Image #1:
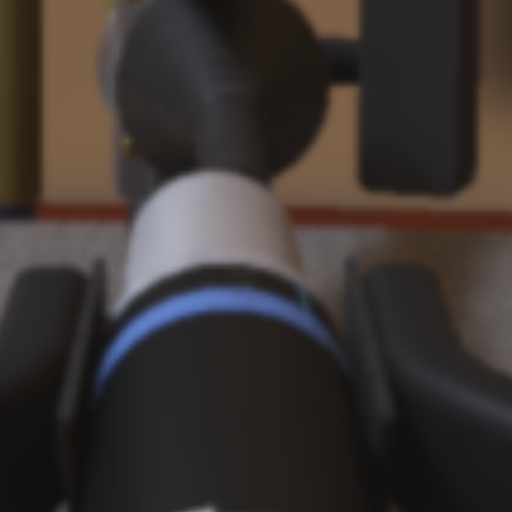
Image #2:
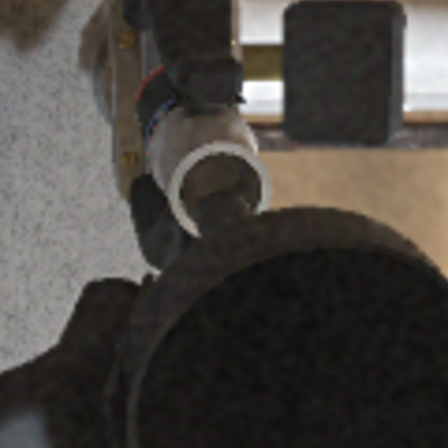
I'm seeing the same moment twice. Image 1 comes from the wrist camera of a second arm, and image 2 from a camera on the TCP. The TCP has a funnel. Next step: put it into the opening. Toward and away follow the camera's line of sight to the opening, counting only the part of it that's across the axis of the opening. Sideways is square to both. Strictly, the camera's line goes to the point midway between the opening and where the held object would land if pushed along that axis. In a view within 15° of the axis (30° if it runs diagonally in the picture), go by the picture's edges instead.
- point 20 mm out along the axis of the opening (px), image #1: [209, 191]
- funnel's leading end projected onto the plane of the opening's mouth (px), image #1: [247, 276]
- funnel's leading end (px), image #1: [237, 200]
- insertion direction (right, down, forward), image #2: [-0.21, -0.40, 0.89]
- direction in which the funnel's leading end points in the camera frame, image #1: [0.04, 0.44, -0.90]
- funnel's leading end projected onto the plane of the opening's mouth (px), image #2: [203, 173]
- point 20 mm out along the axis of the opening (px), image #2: [237, 227]
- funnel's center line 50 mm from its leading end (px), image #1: [223, 95]
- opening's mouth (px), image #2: [221, 192]
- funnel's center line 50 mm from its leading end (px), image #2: [289, 358]

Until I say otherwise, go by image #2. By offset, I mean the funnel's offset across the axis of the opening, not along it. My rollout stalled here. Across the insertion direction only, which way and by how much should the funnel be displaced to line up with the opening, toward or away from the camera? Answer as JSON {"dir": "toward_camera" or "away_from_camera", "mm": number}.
{"dir": "away_from_camera", "mm": 4.7}

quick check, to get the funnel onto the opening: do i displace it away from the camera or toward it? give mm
away from the camera, 4.7 mm
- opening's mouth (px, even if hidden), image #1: [213, 252]
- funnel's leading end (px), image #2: [222, 216]

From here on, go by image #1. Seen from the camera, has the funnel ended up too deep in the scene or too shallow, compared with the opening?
Too deep

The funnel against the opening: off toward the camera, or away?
away
